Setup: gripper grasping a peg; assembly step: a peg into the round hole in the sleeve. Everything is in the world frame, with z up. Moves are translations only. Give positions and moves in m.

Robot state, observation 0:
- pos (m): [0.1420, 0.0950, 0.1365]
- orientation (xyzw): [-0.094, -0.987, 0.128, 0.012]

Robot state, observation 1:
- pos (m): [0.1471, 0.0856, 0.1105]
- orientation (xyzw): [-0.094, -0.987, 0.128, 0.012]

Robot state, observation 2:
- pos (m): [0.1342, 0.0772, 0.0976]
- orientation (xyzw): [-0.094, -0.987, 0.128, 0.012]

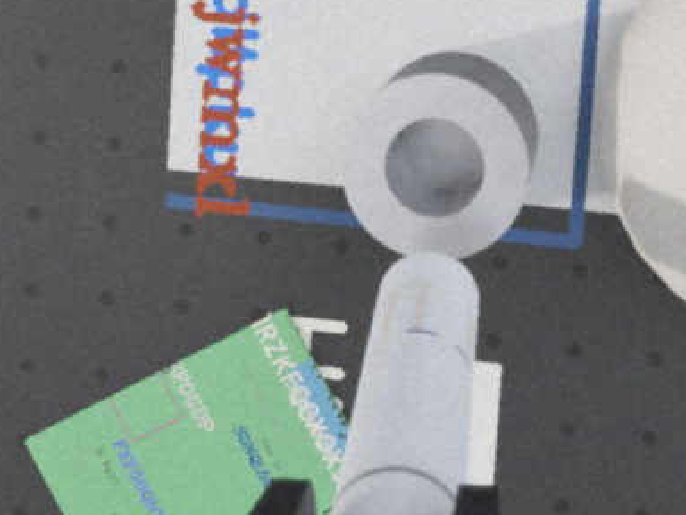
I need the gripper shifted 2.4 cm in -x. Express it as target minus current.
[-0.0240, 0.0000, 0.0000]

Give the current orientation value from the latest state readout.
[-0.094, -0.987, 0.128, 0.012]
